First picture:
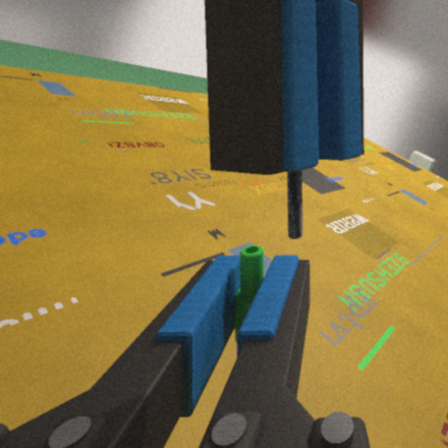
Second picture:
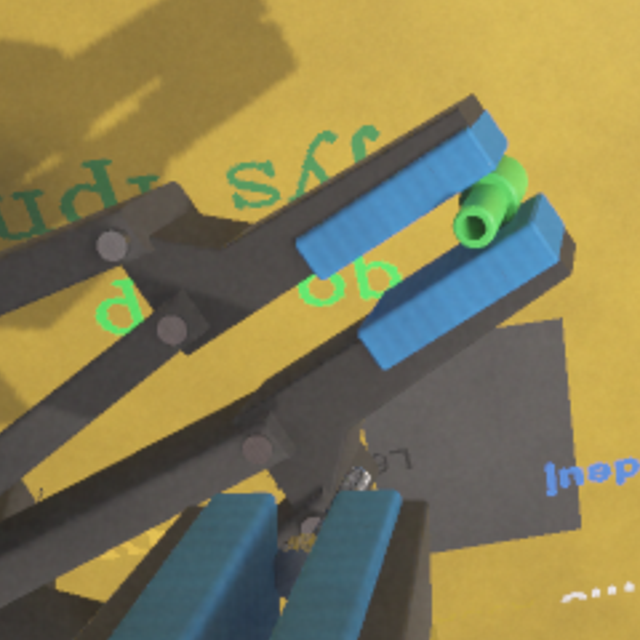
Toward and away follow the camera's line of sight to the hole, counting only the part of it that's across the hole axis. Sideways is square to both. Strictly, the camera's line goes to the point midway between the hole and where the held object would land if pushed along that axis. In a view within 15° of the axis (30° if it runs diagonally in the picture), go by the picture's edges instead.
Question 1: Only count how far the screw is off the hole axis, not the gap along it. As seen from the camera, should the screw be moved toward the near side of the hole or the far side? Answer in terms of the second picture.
near

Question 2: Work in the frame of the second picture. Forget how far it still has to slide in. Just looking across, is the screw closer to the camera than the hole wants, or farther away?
farther away
